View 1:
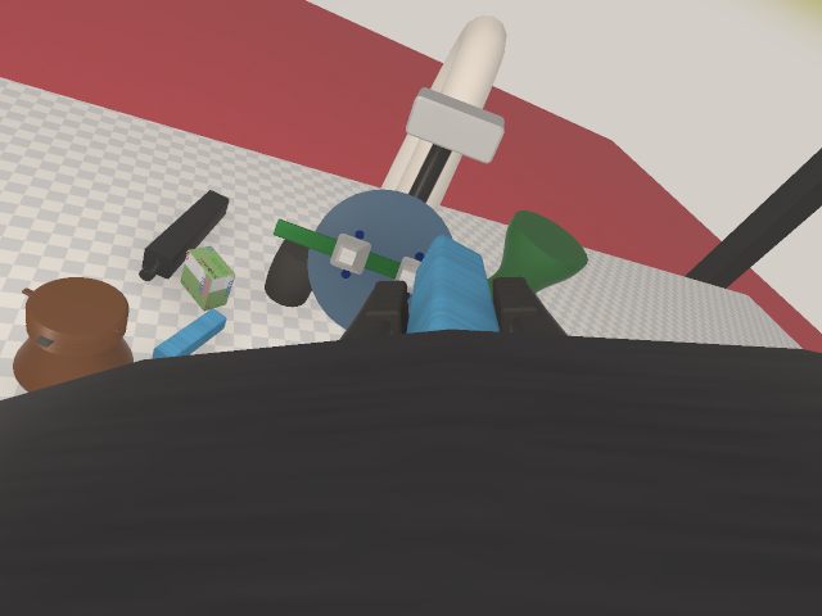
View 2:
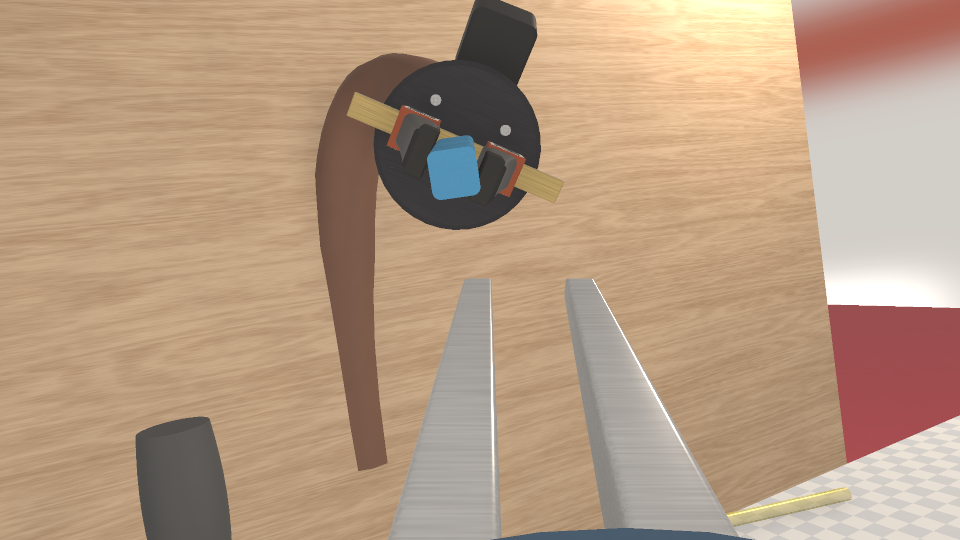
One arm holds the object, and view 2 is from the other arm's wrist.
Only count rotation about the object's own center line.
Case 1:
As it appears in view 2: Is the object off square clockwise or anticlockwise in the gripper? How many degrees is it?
31° anticlockwise
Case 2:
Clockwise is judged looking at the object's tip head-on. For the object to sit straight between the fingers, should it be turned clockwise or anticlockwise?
clockwise
